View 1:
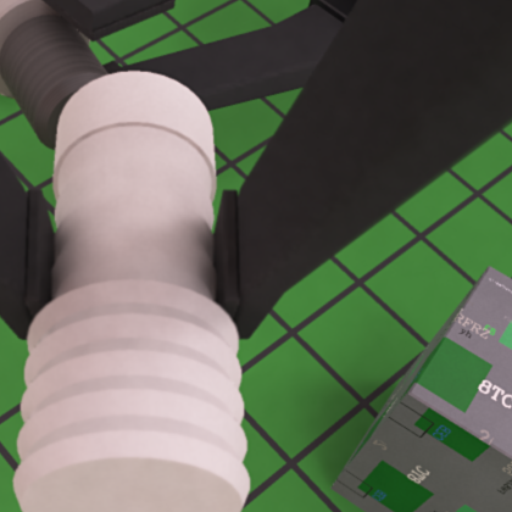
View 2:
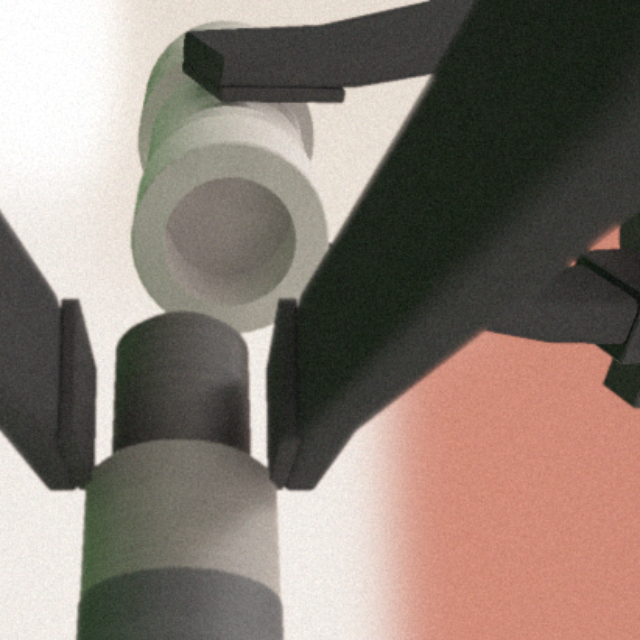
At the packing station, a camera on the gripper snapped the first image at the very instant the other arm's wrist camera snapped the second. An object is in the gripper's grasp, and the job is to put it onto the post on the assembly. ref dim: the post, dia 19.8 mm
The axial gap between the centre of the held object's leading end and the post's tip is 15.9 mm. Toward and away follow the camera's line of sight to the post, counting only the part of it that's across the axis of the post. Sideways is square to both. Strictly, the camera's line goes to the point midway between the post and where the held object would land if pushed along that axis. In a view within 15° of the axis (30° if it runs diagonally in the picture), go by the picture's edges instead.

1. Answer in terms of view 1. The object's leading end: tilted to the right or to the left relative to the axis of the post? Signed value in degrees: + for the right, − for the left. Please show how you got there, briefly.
Leading end at (135, 137)
50 mm back along its center line: (133, 345)
If it were straight, that would be at (267, 329)
The difference has a component of 117.4 px to the left
At about 6.12 px/mm, that's 117.4 / 6.12 = 19.2 mm
Its tail end leans asin(19.2 / 50) = 23° that way, so its leading end points to the right
So: 23

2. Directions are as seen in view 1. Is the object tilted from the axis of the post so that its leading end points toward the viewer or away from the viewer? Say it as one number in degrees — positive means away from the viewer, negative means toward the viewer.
15

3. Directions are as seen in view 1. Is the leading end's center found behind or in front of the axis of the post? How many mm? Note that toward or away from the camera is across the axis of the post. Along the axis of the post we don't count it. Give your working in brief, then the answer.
View 1: leading end at (135, 137), post at (82, 119)
View 2: leading end at (229, 244), post at (182, 344)
Let g be the gap along the axis, d the offset away from view 1's camera, and s the offset to the right in view 1
s ≈ 6.9 mm
In view 1 it looks 8.3 mm out along the axis: 0.72 g + 0.69 d - 0.02 s = 8.3
In view 2 it looks 7.1 mm across the axis (right is positive): -0.87 d + 0.49 s = 7.1
Solving: g = 15.8 mm, d = -4.3 mm
So: In front, 4.3 mm
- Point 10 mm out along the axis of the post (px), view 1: (102, 150)
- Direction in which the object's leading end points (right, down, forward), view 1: [-0.01, -0.83, 0.56]
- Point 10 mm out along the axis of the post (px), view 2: (182, 291)
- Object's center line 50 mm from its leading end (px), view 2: (225, 145)
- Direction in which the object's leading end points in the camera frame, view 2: [-0.01, 0.61, -0.79]
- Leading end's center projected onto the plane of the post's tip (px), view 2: (231, 328)
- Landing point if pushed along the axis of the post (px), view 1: (100, 87)
